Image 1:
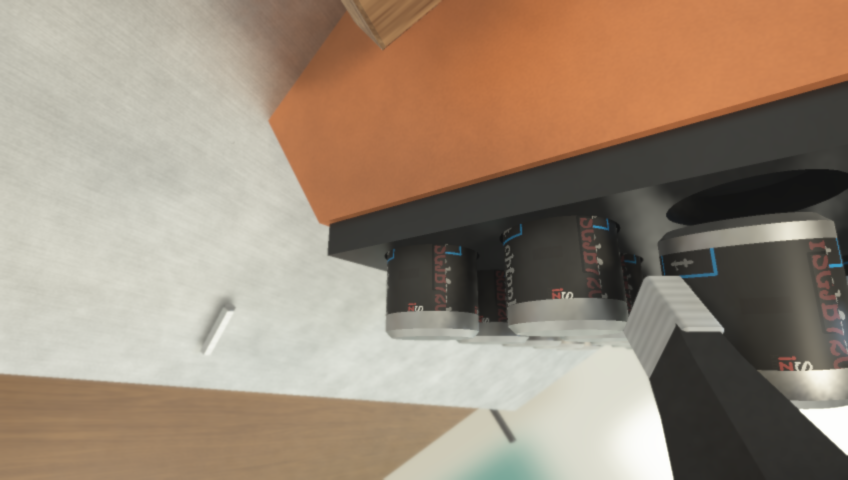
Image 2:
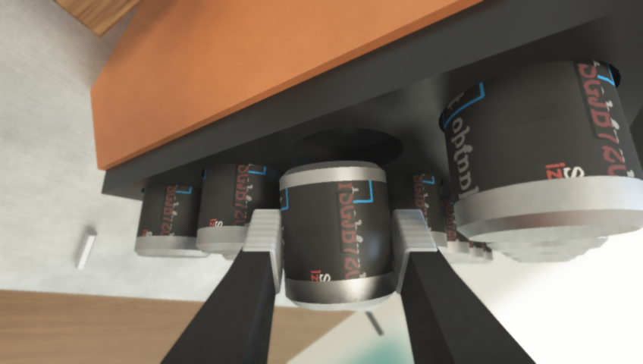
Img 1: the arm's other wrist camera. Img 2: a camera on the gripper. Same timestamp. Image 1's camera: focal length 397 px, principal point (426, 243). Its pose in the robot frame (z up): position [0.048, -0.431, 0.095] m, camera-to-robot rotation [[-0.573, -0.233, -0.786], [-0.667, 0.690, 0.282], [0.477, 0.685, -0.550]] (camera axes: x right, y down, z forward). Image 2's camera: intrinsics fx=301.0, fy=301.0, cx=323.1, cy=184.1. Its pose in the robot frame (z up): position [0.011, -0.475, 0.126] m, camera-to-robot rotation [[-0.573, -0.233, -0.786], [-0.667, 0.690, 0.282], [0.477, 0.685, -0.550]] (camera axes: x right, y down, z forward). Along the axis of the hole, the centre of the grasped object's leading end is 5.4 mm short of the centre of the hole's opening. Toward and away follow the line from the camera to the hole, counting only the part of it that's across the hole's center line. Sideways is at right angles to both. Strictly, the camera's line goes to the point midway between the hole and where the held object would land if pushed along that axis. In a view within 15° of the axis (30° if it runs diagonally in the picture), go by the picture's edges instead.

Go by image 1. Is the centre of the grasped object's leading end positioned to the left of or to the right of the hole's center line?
left
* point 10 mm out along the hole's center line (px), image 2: (347, 186)
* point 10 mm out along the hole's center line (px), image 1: (760, 245)
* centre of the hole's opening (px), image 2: (346, 153)
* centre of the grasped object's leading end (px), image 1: (734, 225)
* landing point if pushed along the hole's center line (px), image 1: (729, 202)
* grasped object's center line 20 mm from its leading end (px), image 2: (336, 241)
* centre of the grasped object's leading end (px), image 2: (331, 170)
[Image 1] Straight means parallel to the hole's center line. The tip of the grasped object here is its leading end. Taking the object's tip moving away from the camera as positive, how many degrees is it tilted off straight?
-9°
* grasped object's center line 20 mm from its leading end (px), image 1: (751, 318)
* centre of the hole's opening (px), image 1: (749, 202)
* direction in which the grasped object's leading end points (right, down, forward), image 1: [-0.07, -0.99, 0.14]
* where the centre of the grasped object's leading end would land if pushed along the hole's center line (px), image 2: (331, 153)
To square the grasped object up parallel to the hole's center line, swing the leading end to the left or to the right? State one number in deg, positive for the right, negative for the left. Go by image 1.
-3
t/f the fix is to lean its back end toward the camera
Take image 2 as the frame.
true
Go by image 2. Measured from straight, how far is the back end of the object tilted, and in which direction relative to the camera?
9°, away from the camera
